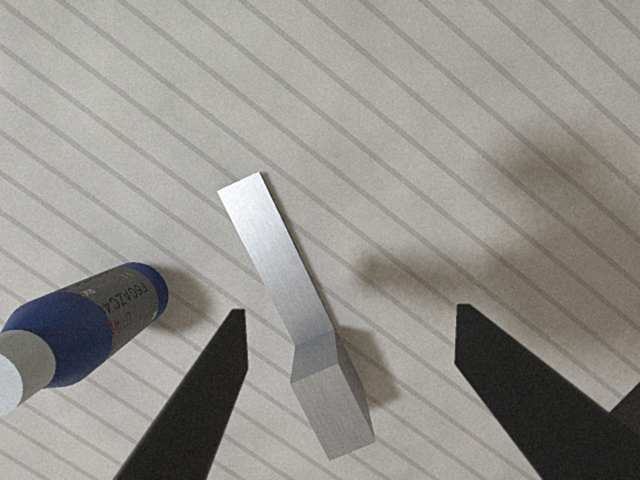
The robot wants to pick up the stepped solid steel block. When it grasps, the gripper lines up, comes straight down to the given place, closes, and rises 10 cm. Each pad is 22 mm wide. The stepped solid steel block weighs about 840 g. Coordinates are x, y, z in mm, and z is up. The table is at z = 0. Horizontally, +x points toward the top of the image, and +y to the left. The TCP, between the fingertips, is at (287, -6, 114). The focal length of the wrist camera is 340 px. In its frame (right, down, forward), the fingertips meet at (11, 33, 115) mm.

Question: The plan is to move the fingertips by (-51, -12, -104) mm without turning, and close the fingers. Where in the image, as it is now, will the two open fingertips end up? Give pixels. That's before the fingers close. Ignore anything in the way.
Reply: (300, 342) and (406, 340)

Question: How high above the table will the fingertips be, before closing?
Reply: 10 mm

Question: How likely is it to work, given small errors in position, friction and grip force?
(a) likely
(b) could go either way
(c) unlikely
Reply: c

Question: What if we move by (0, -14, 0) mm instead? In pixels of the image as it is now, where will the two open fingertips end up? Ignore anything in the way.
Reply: (290, 339) and (497, 335)

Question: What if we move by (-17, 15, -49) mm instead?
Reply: (239, 328) and (383, 325)

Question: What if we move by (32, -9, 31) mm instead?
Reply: (252, 268) and (555, 261)

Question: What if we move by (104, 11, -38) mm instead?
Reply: (229, 51) and (405, 48)

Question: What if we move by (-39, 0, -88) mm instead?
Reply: (279, 335) and (393, 333)

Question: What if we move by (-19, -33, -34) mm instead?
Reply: (338, 343) and (495, 340)

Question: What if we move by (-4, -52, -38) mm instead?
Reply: (380, 308) and (535, 304)
